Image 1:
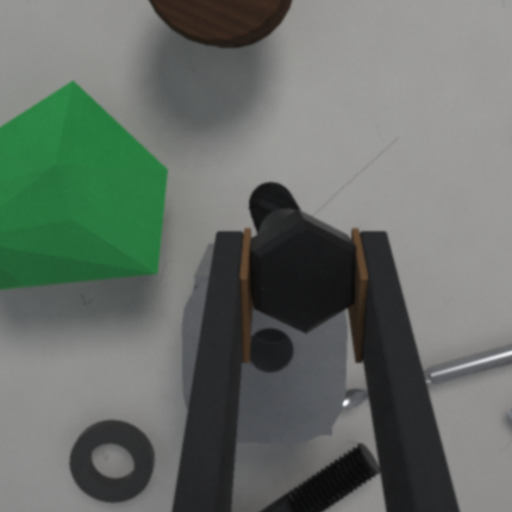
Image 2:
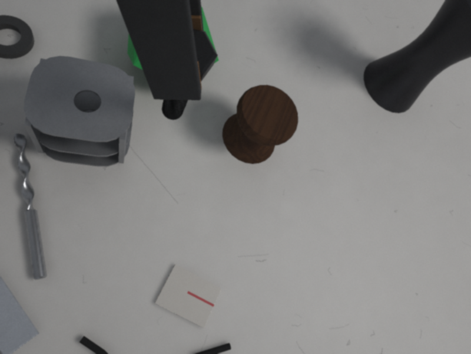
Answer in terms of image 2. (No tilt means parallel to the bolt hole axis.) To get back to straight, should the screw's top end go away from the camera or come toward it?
Away
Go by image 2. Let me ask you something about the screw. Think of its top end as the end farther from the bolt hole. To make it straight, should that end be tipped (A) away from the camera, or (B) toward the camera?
A
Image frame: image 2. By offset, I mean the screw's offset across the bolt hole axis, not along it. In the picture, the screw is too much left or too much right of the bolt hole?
Too much right
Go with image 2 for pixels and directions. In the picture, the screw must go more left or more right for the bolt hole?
More left
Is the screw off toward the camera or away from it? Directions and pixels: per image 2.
toward
